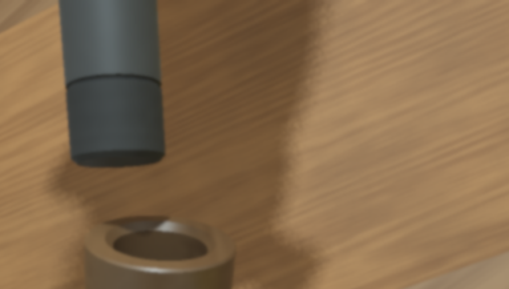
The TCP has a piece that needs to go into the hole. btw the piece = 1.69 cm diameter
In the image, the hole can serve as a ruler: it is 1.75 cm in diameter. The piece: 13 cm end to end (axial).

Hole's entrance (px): (160, 239)
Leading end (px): (118, 162)
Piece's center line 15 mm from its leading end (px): (113, 74)
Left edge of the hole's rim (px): (112, 237)
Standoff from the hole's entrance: 12.3 mm
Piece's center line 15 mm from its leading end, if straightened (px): (120, 72)
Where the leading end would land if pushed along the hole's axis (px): (117, 228)
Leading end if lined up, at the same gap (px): (164, 172)

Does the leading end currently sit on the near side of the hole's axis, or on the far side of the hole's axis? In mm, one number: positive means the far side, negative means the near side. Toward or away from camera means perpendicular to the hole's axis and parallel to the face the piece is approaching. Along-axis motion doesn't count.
4.9

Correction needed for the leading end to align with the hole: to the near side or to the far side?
Near side

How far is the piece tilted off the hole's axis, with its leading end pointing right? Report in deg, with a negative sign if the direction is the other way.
6

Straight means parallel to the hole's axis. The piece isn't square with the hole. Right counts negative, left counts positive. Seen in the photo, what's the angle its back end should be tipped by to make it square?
-6°

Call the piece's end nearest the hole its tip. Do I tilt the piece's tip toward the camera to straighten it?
No.
